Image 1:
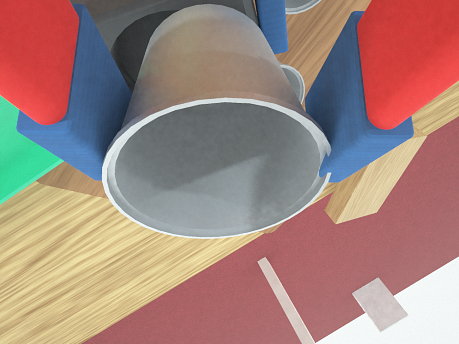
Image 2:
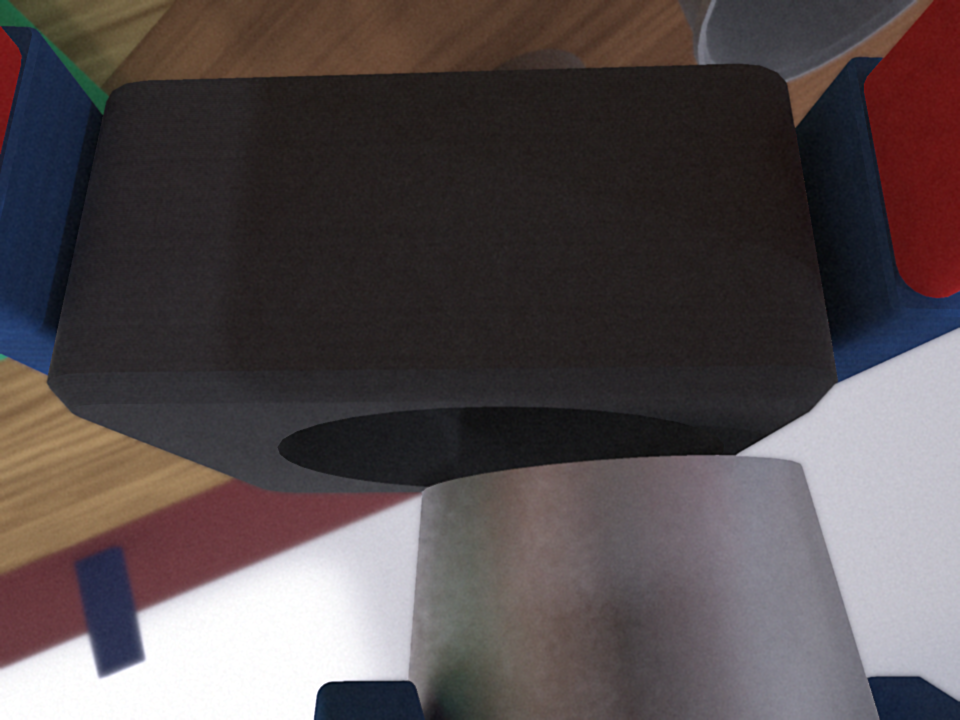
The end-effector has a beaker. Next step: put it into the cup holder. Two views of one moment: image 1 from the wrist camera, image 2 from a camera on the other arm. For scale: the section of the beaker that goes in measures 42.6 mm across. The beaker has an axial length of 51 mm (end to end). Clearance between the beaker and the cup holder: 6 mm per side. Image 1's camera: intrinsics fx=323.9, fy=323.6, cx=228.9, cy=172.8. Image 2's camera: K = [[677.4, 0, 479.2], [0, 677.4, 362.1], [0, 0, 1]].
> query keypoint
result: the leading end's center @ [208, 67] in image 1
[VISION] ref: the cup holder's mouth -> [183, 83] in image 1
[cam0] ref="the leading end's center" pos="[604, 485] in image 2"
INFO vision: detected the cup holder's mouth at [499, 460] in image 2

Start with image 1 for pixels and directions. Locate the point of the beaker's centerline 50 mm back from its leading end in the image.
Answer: [220, 182]
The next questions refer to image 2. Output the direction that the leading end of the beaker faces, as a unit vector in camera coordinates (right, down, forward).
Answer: [-0.05, -0.96, 0.29]
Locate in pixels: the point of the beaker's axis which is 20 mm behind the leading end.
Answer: [623, 671]
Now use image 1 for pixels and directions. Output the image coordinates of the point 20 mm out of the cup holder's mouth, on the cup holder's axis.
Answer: [180, 119]
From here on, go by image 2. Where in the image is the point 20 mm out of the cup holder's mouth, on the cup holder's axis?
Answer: [499, 627]
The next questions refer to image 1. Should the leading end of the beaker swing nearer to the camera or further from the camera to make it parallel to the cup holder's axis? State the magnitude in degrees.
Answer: 0°
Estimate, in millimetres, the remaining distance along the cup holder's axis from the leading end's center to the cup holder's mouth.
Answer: 4.1 mm
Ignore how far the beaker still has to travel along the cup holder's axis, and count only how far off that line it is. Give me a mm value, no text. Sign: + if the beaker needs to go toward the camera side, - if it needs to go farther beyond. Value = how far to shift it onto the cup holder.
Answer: -10.8
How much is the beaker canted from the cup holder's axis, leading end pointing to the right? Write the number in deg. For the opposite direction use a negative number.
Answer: -3
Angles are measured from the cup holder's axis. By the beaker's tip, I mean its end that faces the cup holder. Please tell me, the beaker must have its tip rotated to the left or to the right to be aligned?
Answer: To the right.
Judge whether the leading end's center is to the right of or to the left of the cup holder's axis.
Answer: Right
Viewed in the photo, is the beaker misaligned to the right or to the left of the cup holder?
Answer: Right
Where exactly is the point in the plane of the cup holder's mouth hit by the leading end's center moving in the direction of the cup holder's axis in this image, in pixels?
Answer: [208, 60]
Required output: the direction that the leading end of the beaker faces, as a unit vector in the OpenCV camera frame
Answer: [-0.10, -0.79, 0.61]
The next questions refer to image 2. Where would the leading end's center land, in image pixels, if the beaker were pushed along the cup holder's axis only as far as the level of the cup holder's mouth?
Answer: [602, 450]
